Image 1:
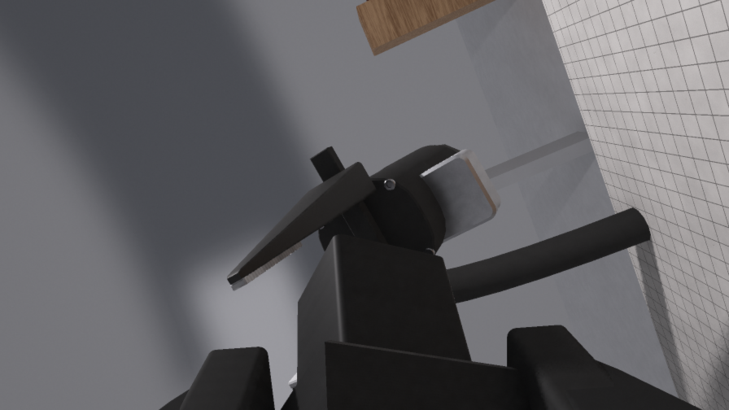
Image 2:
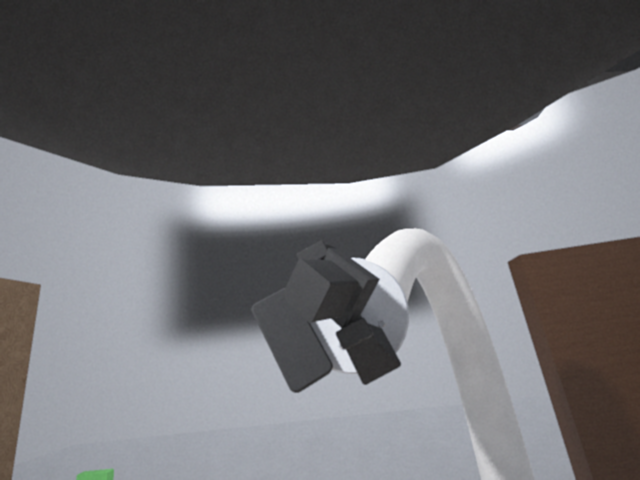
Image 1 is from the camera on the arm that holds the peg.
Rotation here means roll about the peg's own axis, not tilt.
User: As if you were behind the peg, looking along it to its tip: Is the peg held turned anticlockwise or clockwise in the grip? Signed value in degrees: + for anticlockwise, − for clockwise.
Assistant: -26
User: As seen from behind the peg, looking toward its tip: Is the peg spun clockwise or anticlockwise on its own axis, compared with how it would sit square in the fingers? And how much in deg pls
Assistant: 26° clockwise
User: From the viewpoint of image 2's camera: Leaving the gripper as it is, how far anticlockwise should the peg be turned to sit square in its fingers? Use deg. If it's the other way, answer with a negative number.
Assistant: -26
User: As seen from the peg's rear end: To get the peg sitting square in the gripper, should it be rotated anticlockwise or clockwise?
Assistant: Anticlockwise
